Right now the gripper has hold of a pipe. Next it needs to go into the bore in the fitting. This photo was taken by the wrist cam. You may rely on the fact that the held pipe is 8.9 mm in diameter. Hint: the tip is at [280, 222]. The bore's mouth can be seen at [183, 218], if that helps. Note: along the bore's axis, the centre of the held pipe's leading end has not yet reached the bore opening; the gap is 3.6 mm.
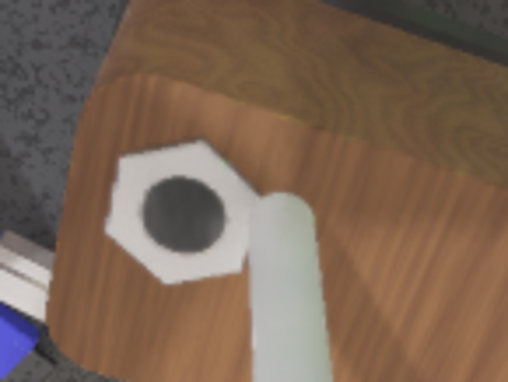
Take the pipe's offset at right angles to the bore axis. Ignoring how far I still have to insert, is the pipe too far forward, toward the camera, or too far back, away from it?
It's too far forward.

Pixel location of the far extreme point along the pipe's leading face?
[275, 249]

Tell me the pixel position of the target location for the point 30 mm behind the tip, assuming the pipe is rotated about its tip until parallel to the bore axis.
[270, 348]

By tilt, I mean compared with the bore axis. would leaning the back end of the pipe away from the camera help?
no

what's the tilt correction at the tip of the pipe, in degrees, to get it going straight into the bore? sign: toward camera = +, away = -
-4°

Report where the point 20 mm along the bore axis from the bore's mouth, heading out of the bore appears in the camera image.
[165, 295]

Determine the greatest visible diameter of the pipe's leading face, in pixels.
66 px

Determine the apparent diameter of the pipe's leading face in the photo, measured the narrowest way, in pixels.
57 px

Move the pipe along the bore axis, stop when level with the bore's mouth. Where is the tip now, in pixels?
[281, 209]

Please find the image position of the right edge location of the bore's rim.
[224, 226]

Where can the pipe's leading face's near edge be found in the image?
[286, 193]
